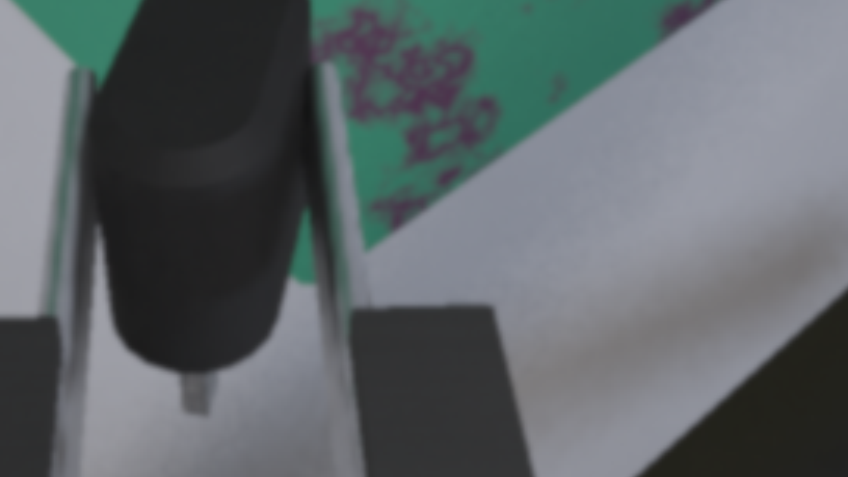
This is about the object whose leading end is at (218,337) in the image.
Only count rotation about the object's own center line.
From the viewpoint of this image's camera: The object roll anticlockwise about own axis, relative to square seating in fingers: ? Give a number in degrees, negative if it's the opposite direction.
-15

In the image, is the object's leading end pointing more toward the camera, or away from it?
Away

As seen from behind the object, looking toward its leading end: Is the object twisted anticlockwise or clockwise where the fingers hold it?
Clockwise

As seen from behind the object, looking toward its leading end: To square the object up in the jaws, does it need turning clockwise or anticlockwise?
Anticlockwise
